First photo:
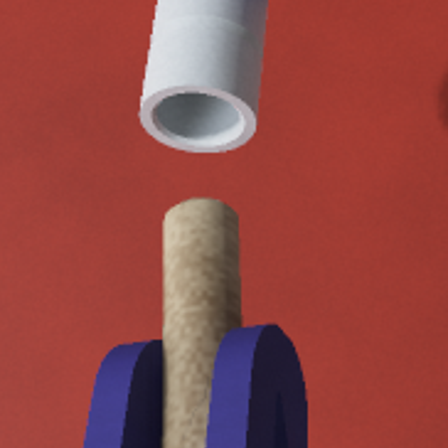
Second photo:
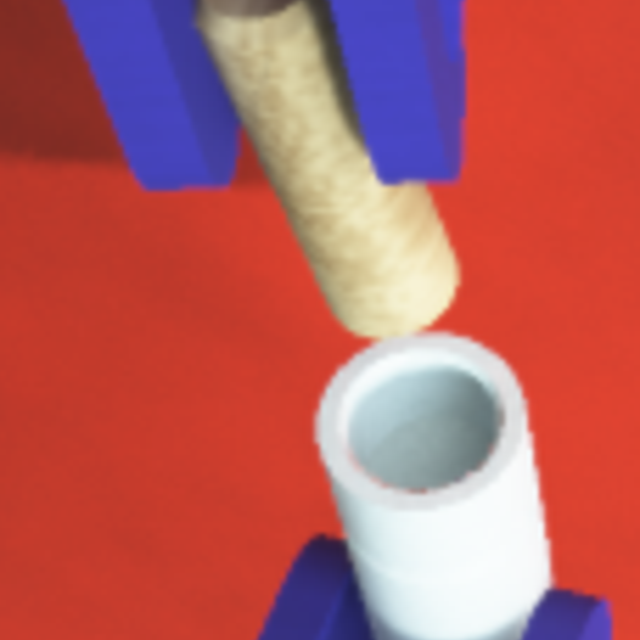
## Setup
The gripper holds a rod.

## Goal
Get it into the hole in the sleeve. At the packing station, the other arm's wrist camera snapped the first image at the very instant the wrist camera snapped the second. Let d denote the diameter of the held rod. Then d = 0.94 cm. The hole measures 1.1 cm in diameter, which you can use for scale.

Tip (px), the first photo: (201, 213)
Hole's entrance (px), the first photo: (198, 120)
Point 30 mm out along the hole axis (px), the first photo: (171, 327)
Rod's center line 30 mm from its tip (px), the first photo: (203, 434)
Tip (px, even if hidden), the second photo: (395, 290)
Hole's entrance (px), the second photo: (421, 420)
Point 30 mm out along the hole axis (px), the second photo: (368, 179)
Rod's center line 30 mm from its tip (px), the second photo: (277, 17)
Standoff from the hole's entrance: 12.6 mm
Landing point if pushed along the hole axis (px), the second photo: (416, 384)
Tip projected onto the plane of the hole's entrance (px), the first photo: (211, 132)
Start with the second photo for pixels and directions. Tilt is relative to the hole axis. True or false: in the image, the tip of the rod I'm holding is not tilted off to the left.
True
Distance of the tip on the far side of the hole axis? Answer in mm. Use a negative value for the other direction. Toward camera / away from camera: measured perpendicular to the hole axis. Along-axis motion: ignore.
3.1
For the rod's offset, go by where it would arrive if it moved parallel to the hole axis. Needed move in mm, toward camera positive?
3.1 mm
